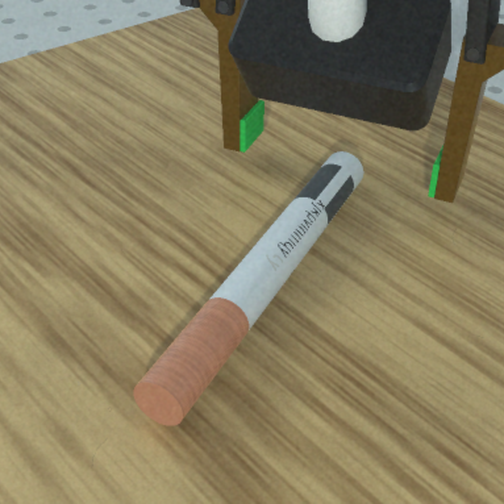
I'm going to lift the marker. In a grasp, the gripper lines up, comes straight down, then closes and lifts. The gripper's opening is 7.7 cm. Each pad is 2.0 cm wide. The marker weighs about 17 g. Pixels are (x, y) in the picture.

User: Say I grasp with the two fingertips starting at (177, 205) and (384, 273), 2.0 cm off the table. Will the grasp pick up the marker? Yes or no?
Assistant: No
